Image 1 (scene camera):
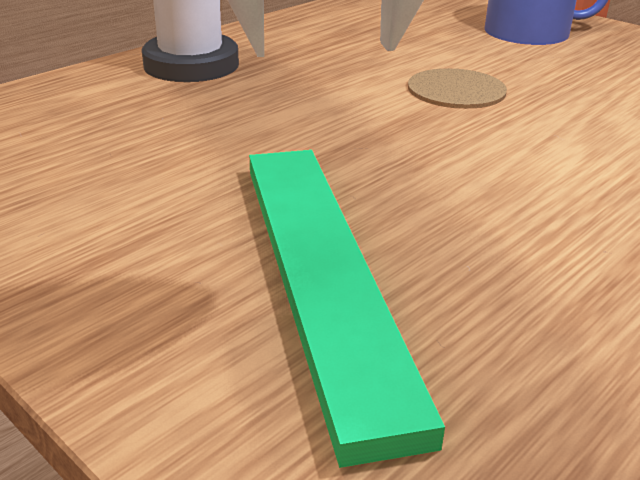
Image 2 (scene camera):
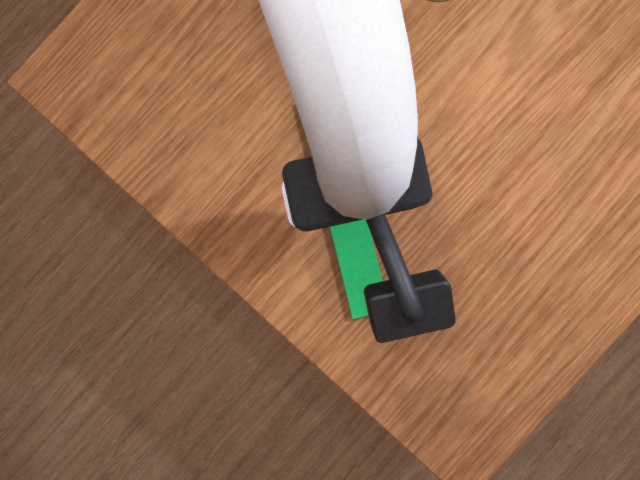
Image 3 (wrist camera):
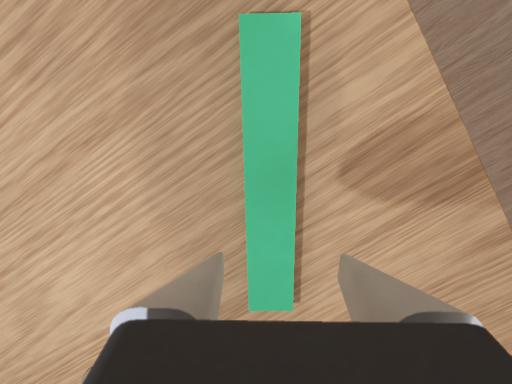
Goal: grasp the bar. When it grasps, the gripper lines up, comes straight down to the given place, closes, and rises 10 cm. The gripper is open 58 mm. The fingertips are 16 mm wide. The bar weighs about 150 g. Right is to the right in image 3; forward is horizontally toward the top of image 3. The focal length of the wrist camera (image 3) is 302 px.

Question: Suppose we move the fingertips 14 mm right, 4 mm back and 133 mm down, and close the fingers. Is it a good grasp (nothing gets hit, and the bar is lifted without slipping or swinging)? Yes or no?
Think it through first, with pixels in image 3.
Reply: Open fingertips: (254, 187) and (317, 188)
Their height above the table: -3 mm
Way in: a finger hits the bar at (252, 200).
Answer: No

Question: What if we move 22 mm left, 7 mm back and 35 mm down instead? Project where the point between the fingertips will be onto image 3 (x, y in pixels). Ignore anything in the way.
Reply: (241, 243)

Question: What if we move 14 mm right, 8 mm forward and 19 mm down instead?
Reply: (305, 234)
